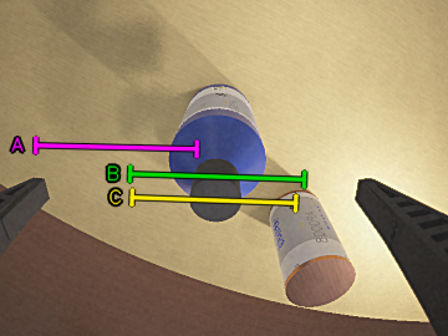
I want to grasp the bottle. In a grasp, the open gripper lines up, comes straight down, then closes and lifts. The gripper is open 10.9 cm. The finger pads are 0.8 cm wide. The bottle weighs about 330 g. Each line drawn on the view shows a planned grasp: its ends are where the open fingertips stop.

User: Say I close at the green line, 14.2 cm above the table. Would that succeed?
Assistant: Yes
